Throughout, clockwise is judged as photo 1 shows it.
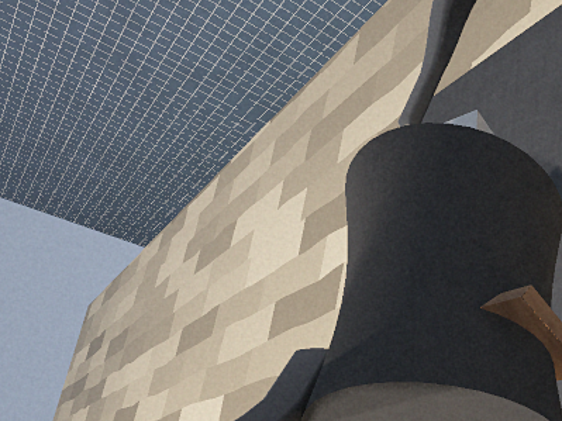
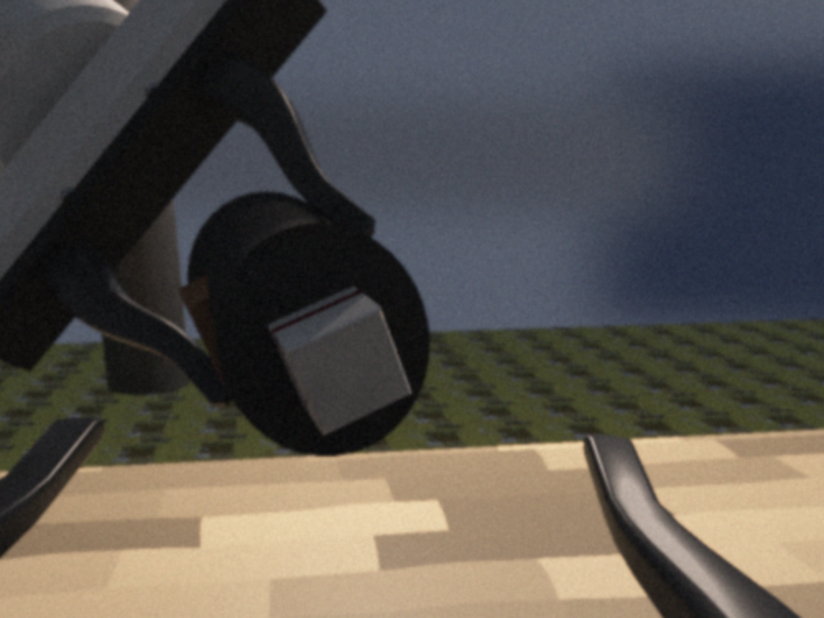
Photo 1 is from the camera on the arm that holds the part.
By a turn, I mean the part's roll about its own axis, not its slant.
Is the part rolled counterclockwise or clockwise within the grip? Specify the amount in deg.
counterclockwise, 27°
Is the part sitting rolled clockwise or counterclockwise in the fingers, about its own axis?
counterclockwise
